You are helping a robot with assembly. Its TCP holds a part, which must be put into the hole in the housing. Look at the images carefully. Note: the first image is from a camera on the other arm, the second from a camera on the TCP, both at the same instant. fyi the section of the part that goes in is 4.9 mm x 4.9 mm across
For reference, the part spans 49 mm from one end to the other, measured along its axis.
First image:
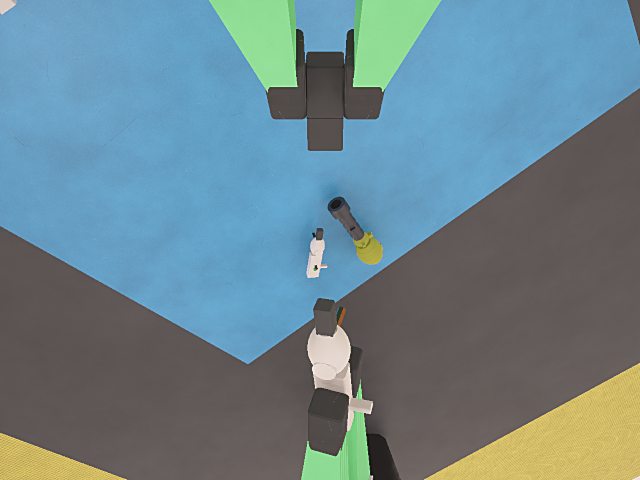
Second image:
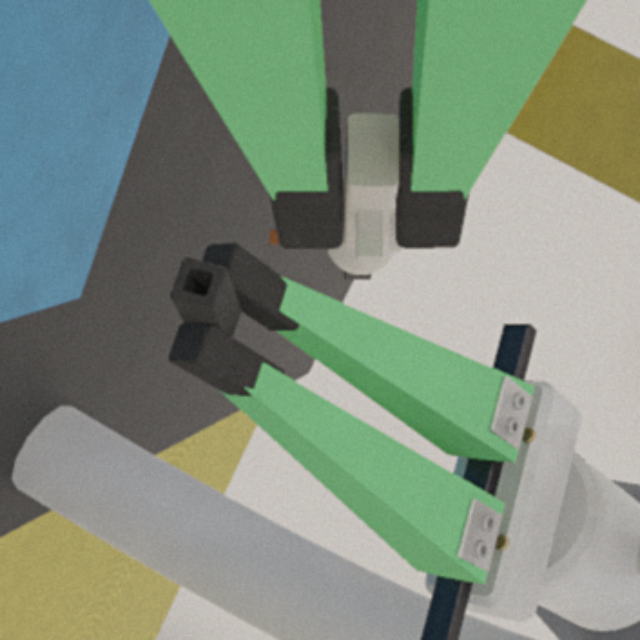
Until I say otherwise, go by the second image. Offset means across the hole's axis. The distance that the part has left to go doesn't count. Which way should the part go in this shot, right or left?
It should go left.

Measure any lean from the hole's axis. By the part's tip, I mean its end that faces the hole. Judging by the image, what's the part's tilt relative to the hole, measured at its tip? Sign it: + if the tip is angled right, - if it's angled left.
-2°

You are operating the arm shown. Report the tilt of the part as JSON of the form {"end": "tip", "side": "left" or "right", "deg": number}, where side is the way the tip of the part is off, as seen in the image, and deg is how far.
{"end": "tip", "side": "left", "deg": 2}

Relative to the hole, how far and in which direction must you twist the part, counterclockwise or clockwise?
Twist it 16° clockwise.

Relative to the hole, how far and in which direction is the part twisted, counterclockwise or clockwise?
It's twisted 16° counterclockwise.

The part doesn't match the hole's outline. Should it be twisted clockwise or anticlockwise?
clockwise

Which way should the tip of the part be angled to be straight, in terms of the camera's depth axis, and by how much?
Toward the camera, 7°

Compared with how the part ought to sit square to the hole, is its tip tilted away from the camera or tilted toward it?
Away from the camera

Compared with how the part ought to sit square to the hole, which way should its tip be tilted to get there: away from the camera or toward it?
Toward it

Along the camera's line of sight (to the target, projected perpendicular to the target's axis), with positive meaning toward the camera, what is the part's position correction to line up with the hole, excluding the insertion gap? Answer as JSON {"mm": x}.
{"mm": -17.0}
